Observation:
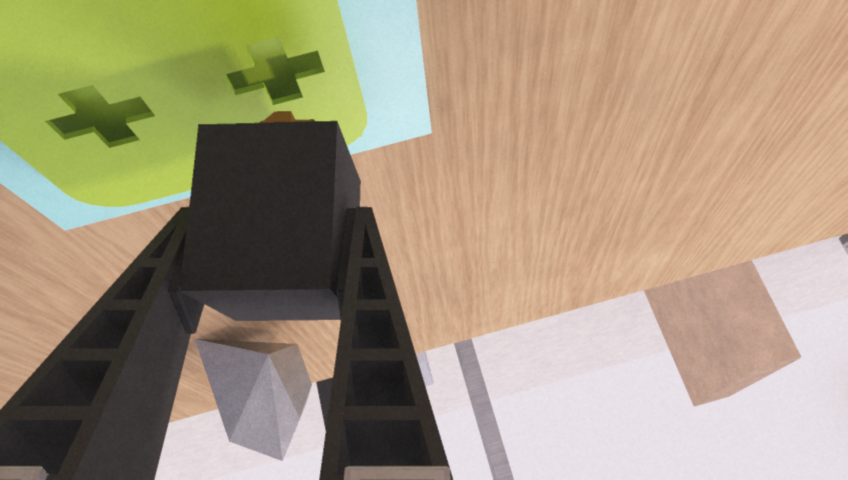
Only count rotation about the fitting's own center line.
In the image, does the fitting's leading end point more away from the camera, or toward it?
Away

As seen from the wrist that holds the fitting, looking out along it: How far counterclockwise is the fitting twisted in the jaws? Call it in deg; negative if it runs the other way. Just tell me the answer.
3.2
